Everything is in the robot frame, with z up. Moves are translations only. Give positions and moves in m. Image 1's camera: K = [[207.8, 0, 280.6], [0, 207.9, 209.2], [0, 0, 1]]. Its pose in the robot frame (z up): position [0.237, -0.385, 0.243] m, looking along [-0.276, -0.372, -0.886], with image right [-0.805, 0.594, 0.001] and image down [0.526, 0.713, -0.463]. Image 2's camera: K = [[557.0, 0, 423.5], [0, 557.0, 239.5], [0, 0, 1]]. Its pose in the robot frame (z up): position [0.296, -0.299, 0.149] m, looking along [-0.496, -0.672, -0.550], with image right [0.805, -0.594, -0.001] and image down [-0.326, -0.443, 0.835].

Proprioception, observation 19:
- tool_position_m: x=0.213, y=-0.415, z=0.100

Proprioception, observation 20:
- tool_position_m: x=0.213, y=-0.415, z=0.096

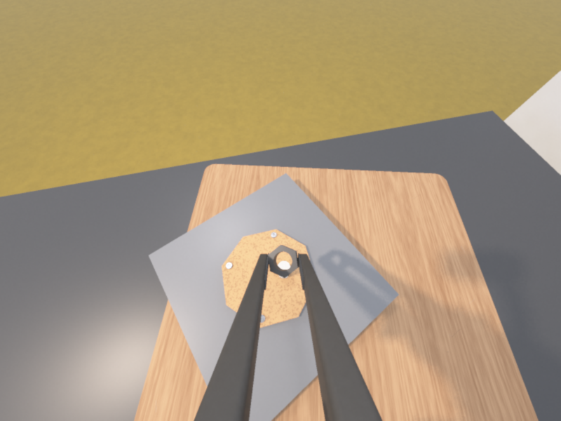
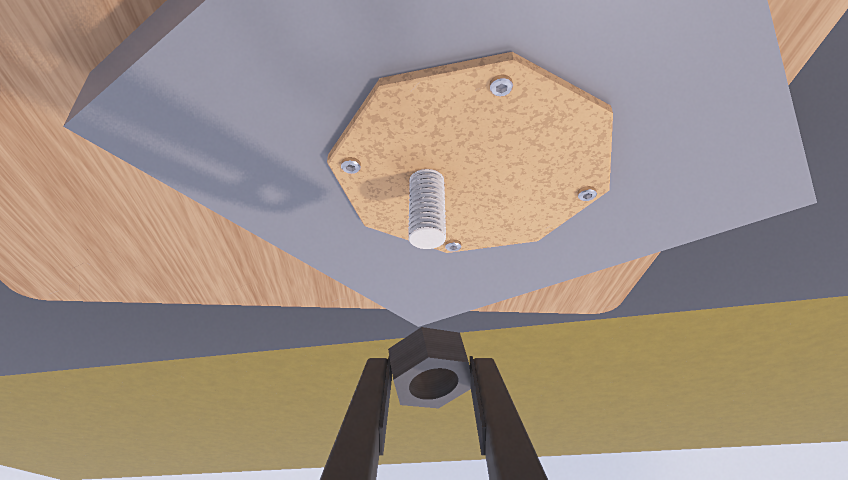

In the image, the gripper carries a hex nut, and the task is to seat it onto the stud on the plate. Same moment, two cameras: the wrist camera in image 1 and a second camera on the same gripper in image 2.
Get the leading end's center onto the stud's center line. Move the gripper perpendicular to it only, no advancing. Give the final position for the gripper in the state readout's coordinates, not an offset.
x=0.211, y=-0.418, z=0.096

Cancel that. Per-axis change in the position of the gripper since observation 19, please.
x=0.000, y=0.000, z=-0.004
